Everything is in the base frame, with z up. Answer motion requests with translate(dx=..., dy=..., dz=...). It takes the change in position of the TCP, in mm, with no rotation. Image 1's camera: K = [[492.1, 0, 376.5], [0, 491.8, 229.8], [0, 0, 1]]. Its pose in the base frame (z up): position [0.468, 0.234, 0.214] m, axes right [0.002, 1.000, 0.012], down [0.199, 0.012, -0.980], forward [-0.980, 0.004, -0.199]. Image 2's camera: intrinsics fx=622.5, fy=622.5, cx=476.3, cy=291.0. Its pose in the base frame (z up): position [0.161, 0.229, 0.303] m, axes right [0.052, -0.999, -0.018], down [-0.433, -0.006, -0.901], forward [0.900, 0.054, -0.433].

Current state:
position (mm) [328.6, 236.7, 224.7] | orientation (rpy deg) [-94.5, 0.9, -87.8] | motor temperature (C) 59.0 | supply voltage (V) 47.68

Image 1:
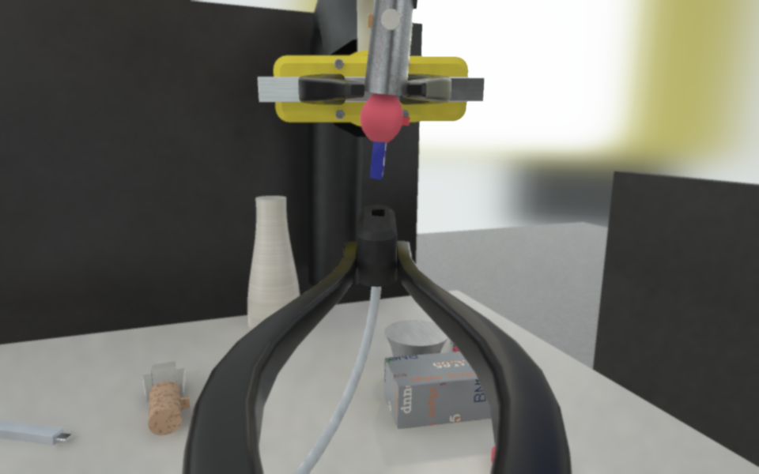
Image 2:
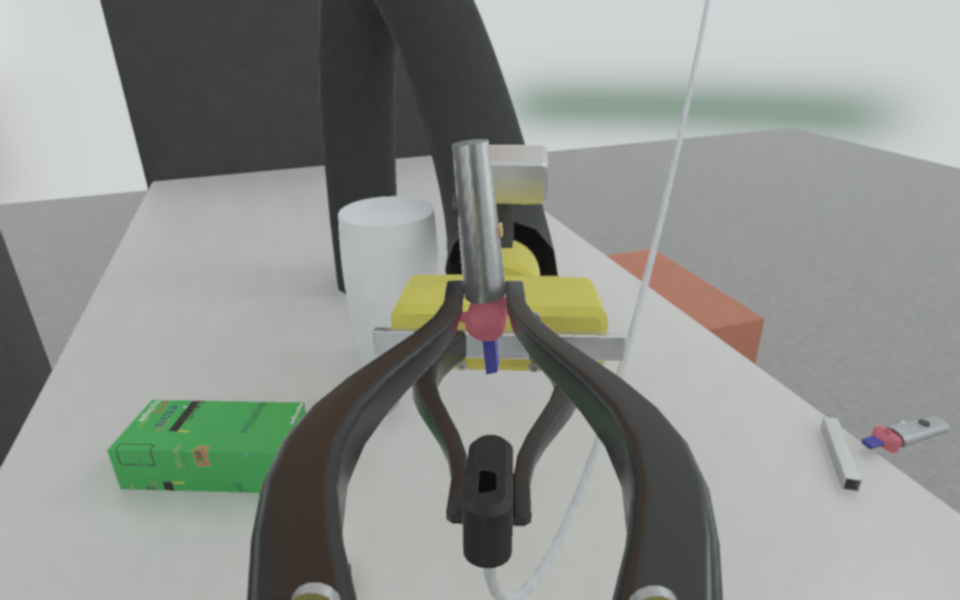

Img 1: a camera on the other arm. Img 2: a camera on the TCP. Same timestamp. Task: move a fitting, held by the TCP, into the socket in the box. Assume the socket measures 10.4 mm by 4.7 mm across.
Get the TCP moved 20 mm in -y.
translate(dx=0.0, dy=-20.0, dz=0.0)

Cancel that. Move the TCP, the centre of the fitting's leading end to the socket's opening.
translate(dx=-30.8, dy=0.7, dz=-16.0)
